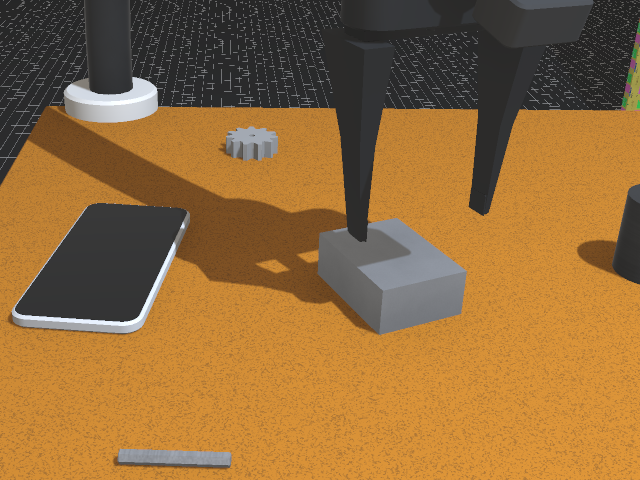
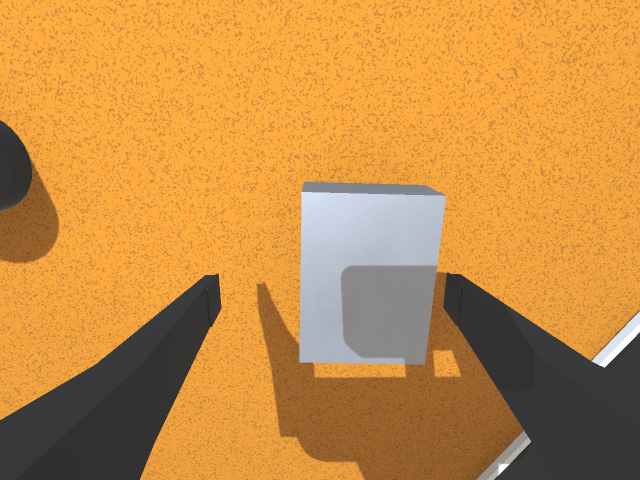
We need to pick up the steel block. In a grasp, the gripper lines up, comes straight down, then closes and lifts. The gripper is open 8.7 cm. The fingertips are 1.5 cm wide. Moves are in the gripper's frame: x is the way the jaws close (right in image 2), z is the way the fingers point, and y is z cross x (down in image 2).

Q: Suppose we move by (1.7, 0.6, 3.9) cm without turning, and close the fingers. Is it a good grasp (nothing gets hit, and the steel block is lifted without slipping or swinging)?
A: Yes.
